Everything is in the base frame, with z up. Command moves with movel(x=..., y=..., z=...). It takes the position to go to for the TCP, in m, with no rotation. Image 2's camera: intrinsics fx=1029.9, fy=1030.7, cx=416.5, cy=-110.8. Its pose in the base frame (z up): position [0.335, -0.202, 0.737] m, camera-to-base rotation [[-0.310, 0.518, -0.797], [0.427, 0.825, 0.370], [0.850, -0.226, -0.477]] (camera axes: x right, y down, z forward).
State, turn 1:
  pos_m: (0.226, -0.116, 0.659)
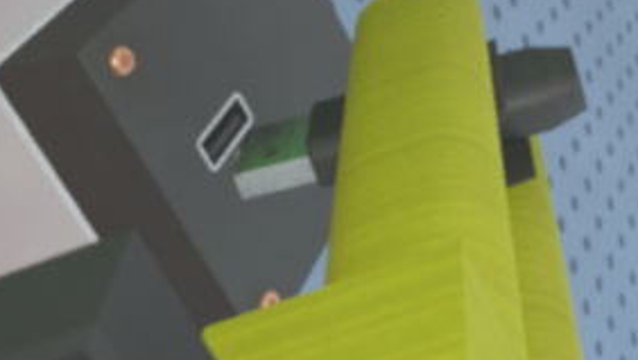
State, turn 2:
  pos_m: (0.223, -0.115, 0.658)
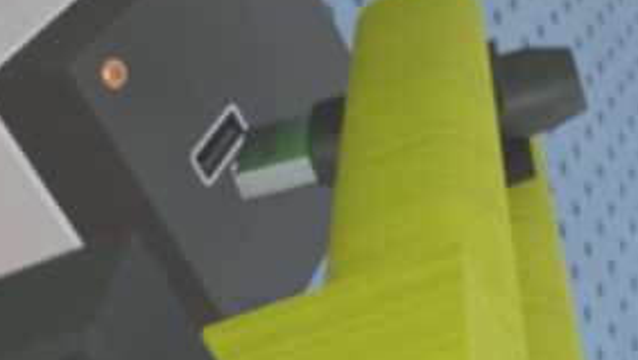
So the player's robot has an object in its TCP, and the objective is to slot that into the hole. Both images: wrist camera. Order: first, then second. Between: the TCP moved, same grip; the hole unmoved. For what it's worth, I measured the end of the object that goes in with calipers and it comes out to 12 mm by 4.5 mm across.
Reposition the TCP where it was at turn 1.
movel(x=0.226, y=-0.116, z=0.659)

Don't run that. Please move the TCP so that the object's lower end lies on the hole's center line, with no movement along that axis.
movel(x=0.217, y=-0.114, z=0.658)
